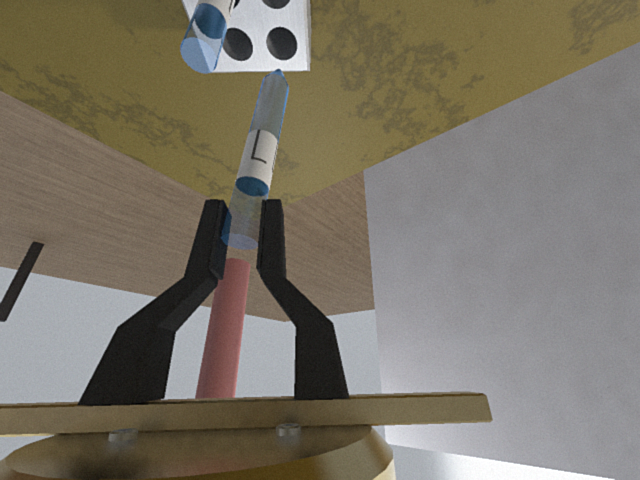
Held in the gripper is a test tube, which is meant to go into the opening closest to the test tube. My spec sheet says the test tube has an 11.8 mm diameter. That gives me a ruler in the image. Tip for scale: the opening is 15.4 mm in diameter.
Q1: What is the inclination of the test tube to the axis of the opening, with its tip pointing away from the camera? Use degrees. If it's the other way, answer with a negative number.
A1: -1

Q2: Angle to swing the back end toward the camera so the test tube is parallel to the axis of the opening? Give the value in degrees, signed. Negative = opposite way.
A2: 1

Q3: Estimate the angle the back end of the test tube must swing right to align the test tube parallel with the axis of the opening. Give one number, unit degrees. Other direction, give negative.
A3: 4

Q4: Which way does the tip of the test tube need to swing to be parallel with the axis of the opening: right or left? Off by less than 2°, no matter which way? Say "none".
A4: left

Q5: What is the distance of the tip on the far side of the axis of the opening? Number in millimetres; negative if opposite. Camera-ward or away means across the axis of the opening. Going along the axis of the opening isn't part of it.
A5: 0

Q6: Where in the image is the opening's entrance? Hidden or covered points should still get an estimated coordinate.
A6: (281, 44)

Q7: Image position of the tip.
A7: (278, 71)

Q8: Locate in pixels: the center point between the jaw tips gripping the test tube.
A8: (246, 207)

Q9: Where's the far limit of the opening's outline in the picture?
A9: (280, 60)

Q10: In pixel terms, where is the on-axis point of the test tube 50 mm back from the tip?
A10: (259, 154)

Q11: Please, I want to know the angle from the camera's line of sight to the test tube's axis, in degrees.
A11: 34°

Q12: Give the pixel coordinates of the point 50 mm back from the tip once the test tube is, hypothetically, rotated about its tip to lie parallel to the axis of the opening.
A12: (269, 154)

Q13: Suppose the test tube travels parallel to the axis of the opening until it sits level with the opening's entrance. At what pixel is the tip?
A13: (281, 44)

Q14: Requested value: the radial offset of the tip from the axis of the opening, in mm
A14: 0 mm
